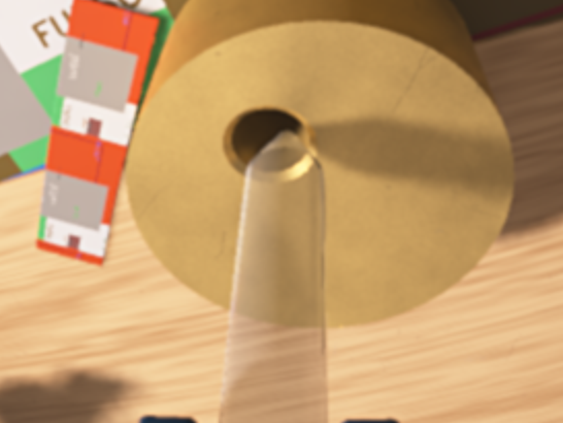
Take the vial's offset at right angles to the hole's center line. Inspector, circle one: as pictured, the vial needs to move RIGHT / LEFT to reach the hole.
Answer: Left

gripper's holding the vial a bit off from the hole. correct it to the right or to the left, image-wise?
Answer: to the left

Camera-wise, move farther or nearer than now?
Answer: Farther

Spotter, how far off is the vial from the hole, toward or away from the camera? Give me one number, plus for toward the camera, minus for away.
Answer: +3.5 mm

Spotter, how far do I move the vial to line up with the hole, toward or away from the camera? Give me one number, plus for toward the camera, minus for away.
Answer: -3.5 mm
